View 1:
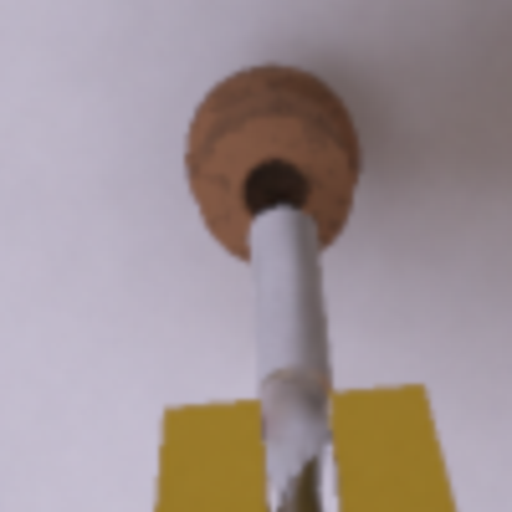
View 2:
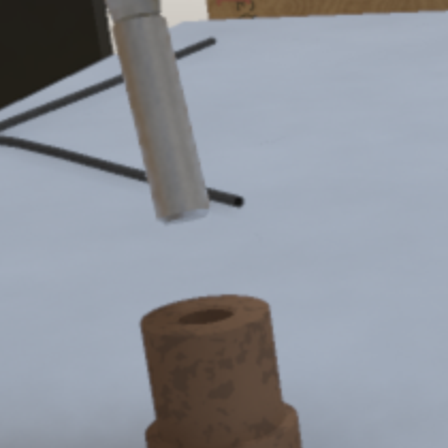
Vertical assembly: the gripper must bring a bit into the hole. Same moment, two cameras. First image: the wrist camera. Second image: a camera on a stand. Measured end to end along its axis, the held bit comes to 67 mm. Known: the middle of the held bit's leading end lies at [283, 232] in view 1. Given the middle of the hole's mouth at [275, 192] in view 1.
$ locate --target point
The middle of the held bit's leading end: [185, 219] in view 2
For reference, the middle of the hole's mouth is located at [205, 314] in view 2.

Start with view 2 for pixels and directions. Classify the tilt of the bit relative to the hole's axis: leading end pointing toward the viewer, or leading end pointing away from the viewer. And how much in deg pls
Toward, 20 deg

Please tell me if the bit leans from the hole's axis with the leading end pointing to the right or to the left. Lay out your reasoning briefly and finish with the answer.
Leading end at [185, 219]
30 mm back along its center line: [137, 19]
If it were straight, that would be at [153, 14]
The difference has a component of 17.1 px to the left
At about 7.13 px/mm, that's 17.1 / 7.13 = 2.4 mm
Its back end leans asin(2.4 / 30) = 5° that way, so its leading end points to the right
Answer: Right
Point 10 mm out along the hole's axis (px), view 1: [277, 212]
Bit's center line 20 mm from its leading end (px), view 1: [291, 339]
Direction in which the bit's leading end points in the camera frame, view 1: [-0.10, -0.54, 0.84]
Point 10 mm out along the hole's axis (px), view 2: [195, 250]
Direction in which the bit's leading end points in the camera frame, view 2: [0.22, 0.97, 0.06]
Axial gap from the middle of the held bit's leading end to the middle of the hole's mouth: 14.5 mm
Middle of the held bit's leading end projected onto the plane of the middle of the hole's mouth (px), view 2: [199, 313]
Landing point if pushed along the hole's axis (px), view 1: [280, 202]

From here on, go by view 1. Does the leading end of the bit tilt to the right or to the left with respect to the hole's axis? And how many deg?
Left, 1 deg

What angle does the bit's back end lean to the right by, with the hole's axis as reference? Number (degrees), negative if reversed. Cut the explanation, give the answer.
1

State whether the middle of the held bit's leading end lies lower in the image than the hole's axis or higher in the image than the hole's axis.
Lower
